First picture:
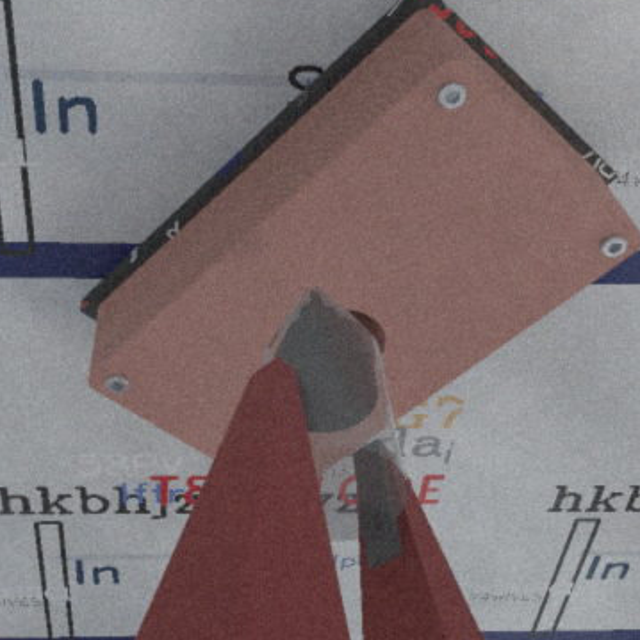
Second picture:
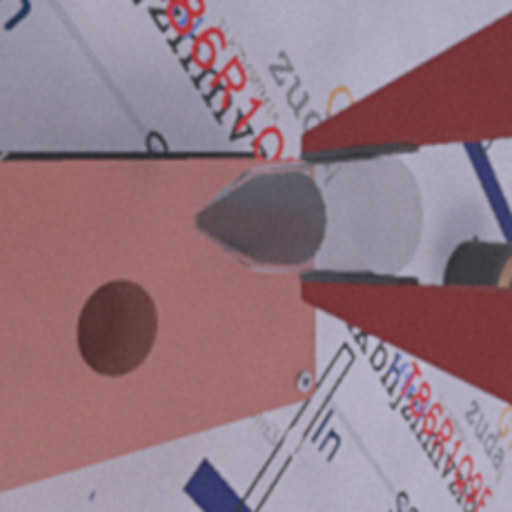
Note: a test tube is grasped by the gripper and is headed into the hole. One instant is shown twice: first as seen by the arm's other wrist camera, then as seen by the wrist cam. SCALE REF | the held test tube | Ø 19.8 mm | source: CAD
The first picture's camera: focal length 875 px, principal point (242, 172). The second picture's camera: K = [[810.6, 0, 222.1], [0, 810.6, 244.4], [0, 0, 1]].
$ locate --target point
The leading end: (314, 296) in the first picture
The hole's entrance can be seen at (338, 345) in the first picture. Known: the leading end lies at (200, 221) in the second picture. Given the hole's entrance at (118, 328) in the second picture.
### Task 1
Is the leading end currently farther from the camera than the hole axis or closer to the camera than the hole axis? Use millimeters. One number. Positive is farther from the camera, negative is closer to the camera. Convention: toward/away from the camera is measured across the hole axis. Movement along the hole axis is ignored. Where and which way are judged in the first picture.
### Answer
-25.1

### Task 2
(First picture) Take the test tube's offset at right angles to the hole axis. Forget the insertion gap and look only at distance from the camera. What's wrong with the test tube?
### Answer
Too close to the camera.

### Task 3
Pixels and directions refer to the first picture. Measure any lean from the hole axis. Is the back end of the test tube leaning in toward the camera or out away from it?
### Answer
toward

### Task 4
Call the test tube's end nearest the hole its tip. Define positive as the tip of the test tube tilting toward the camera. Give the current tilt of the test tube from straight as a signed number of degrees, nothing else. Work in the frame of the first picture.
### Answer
-3

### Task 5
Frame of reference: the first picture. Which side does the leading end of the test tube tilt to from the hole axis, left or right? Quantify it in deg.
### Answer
2° right

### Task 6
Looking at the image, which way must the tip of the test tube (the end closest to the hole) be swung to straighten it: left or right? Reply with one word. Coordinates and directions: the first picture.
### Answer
left

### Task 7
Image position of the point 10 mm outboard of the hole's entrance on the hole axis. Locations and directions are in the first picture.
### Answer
(344, 379)

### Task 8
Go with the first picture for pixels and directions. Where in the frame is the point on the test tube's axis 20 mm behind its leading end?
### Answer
(323, 369)

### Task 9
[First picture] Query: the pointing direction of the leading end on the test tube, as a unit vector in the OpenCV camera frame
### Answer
[0.00, -0.49, 0.87]

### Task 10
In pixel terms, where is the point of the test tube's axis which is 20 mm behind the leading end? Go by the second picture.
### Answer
(271, 218)

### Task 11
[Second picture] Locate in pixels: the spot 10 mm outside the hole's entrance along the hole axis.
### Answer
(147, 335)

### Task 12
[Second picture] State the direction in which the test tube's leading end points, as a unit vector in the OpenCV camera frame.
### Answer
[-0.67, 0.00, 0.74]

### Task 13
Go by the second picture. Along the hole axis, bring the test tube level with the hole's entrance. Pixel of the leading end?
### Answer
(164, 218)

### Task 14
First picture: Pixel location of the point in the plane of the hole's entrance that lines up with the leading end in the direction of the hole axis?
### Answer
(308, 257)

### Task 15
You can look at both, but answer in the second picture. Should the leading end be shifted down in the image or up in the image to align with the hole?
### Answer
down
